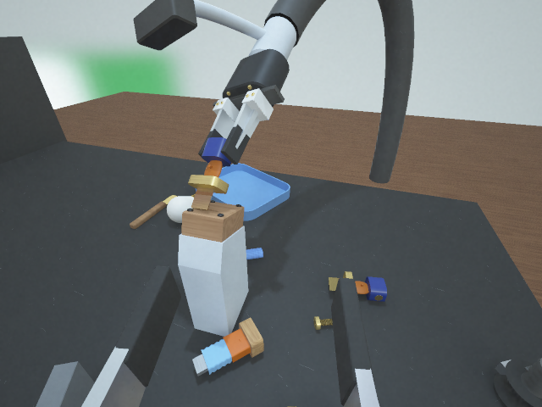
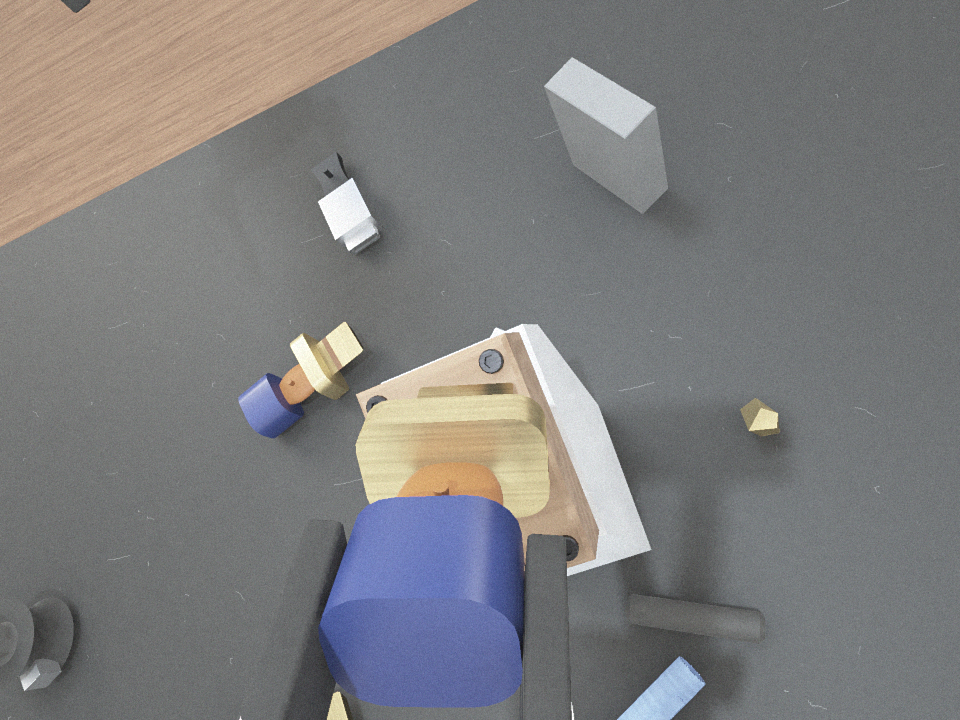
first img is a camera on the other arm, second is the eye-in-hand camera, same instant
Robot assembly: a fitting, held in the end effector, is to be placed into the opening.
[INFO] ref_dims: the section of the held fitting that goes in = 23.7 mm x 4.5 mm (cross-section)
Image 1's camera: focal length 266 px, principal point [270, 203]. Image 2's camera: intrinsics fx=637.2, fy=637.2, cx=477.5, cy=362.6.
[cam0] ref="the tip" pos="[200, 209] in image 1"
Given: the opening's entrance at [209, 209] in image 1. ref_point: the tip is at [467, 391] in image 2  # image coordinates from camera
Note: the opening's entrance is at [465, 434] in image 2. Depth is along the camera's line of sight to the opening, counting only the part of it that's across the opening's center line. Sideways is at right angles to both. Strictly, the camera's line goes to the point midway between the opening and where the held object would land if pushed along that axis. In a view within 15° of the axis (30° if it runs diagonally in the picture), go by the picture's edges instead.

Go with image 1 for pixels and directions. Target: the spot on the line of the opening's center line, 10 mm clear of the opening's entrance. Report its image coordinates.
[209, 200]
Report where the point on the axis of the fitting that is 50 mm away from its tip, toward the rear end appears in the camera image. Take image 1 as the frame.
[215, 164]
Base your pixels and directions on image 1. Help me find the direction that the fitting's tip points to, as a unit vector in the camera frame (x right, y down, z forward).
[-0.25, 0.94, -0.24]
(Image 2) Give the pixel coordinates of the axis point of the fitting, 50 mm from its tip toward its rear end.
[442, 534]
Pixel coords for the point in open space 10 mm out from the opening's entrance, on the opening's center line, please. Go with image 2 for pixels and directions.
[455, 441]
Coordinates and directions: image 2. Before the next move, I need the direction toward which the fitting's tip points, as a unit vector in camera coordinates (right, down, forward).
[0.08, -0.49, 0.87]
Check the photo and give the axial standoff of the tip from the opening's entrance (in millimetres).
2 mm
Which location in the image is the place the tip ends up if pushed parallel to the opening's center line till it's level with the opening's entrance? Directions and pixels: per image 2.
[469, 391]
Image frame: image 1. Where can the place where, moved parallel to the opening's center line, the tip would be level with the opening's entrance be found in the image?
[200, 211]
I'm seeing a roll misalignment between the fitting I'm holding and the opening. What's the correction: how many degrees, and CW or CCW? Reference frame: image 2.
20° CCW
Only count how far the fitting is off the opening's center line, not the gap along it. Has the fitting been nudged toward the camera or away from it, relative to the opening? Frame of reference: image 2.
Toward it
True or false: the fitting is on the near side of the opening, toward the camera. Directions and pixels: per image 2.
True
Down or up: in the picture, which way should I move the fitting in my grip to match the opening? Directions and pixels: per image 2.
down
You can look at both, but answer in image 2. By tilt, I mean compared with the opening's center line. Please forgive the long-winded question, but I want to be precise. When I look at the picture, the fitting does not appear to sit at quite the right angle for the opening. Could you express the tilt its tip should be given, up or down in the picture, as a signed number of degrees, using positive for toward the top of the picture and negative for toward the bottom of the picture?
-26°
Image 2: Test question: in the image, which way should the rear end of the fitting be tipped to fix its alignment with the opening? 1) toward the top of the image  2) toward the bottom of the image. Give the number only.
1
